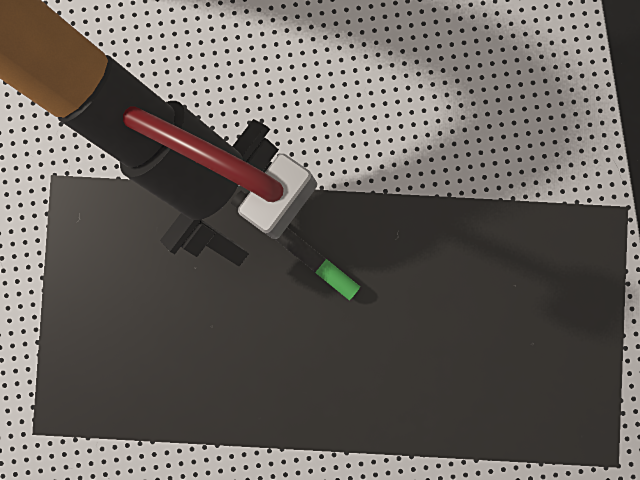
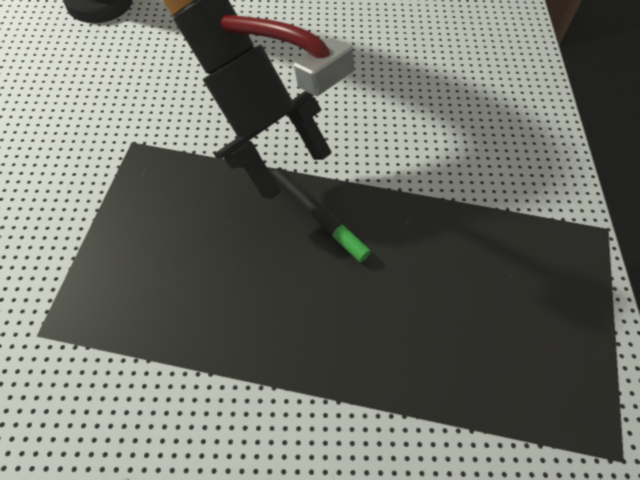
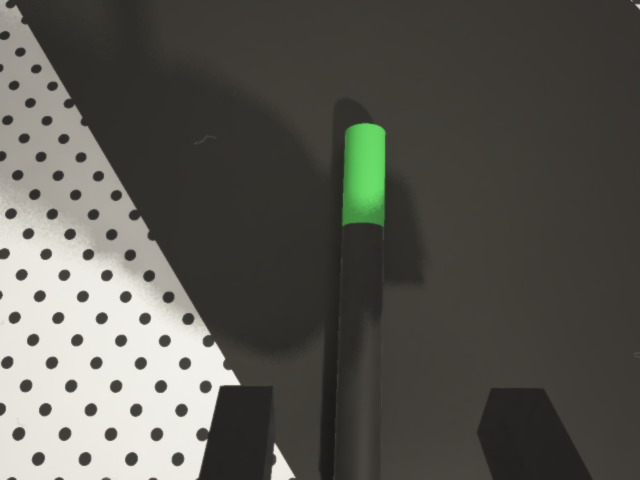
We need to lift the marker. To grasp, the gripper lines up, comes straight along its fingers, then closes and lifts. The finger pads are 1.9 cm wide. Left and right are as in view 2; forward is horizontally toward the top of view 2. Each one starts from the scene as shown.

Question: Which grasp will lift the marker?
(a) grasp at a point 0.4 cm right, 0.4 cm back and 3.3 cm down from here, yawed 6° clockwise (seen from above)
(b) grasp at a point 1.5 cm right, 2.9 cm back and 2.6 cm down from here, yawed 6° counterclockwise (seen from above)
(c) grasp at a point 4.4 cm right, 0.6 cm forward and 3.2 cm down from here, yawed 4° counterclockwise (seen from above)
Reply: (a)
